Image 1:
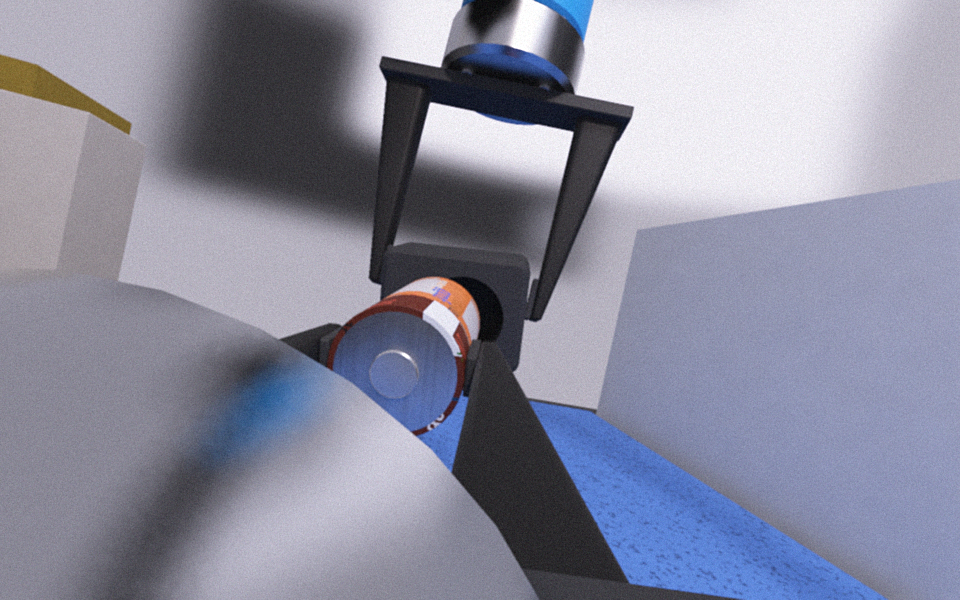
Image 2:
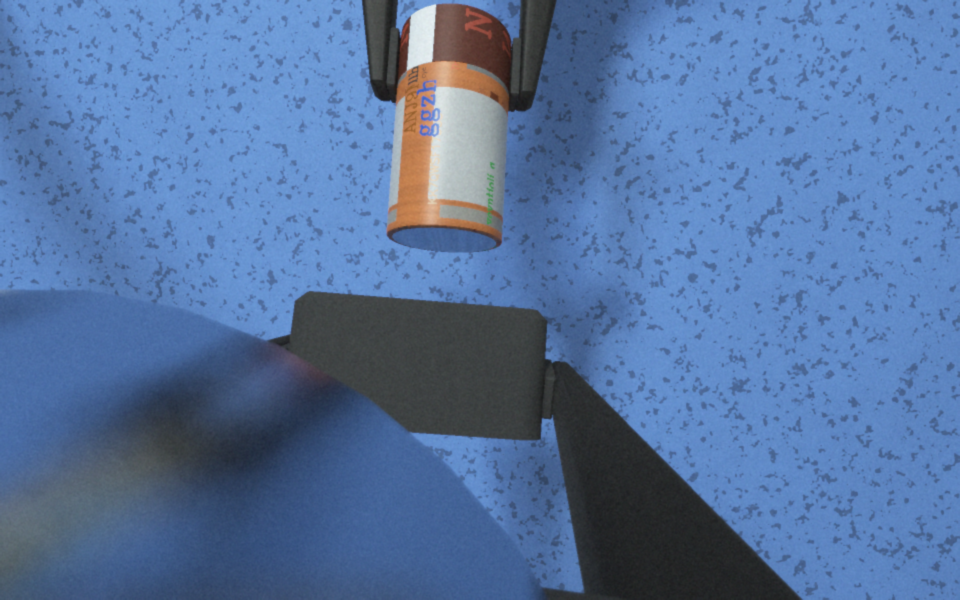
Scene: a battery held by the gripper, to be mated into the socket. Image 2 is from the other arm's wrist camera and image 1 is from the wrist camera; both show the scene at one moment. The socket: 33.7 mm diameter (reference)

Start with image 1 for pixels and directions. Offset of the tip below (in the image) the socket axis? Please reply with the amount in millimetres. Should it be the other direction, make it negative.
-2.8

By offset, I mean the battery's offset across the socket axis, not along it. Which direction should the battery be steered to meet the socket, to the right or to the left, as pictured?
It should be steered to the right.

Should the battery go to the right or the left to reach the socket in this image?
The right

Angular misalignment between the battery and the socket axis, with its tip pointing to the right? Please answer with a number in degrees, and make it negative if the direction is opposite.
-1.6

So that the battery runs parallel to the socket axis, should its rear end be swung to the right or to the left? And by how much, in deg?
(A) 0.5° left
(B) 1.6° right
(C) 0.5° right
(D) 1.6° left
D

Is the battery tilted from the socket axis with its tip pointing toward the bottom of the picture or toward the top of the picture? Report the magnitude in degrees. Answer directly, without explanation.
down, 1.7°
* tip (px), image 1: (434, 321)
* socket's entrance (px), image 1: (462, 317)
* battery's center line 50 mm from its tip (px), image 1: (404, 360)
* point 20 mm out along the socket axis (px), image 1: (455, 329)
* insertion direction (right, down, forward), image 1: [0.09, -0.18, 0.98]
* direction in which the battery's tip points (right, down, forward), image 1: [0.06, -0.15, 0.99]
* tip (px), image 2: (444, 241)
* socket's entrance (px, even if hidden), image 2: (411, 309)
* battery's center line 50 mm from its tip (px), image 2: (454, 77)
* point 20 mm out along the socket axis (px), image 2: (418, 241)
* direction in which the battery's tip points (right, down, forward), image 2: [-0.05, 0.99, -0.10]
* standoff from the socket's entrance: 20.2 mm
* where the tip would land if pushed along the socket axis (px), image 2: (438, 310)
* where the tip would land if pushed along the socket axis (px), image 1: (443, 310)

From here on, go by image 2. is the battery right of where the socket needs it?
yes
